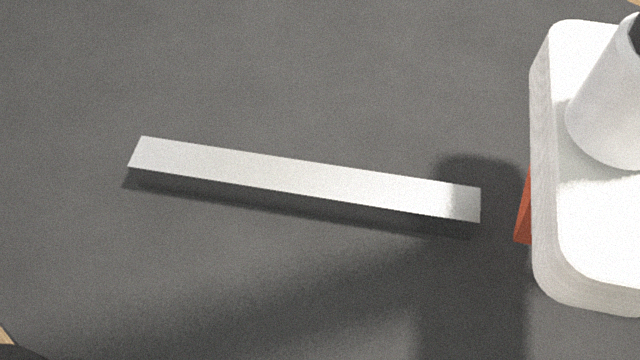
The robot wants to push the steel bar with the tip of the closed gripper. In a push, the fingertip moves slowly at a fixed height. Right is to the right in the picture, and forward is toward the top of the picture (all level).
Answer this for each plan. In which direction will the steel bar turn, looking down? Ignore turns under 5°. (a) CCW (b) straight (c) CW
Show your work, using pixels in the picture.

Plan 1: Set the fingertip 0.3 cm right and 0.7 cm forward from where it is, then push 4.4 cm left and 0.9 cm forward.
Center of mass: (302, 187)
Path: (527, 231) to (459, 219)
The line of the push goes through the center of mass.
That leaves almost no lever to turn it.
Answer: b
